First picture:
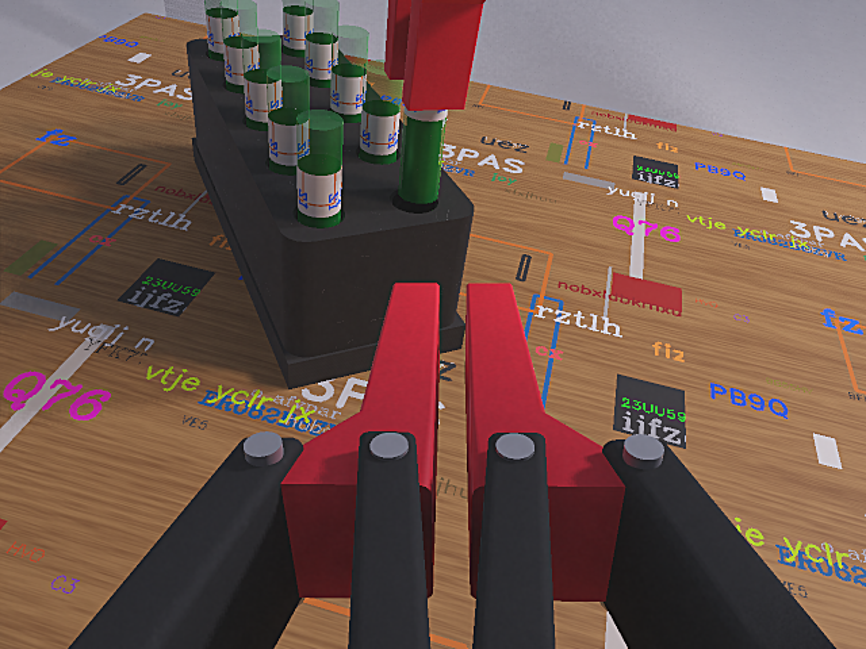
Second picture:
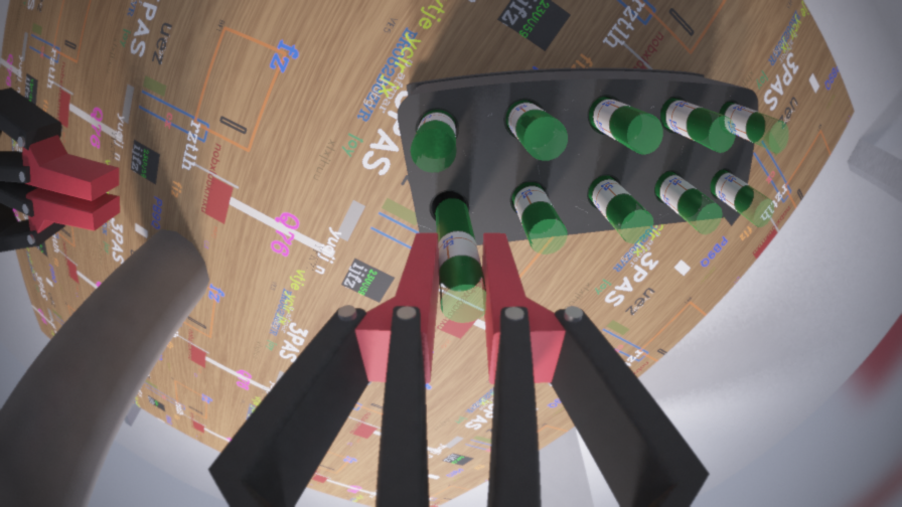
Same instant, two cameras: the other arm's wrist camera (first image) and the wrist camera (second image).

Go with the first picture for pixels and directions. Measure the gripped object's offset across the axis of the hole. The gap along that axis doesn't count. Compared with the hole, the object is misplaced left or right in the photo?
Right
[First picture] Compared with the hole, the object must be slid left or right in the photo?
Left
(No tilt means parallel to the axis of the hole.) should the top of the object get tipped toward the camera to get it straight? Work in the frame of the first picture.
yes
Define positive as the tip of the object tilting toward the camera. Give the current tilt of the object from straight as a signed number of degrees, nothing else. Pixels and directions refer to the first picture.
3
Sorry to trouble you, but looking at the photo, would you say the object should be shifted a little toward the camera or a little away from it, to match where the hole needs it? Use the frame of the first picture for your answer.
toward
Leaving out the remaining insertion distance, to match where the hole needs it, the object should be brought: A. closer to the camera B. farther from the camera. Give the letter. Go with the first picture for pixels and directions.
A
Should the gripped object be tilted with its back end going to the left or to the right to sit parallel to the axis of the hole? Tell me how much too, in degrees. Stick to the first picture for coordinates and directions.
1° right
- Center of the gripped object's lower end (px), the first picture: [417, 196]
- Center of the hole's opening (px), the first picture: [414, 200]
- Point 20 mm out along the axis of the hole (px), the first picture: [419, 153]
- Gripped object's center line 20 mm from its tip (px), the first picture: [422, 148]
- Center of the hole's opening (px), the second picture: [449, 208]
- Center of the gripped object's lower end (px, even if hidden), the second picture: [451, 212]
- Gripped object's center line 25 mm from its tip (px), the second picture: [455, 238]
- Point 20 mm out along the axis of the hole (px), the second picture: [449, 227]
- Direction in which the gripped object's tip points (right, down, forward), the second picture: [-0.06, -0.52, 0.85]
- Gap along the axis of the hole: 0.9 mm
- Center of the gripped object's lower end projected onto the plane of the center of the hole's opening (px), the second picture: [451, 211]
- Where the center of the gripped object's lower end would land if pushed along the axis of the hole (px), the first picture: [417, 198]
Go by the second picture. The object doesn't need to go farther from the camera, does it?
No, it doesn't.
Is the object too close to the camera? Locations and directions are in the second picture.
No.
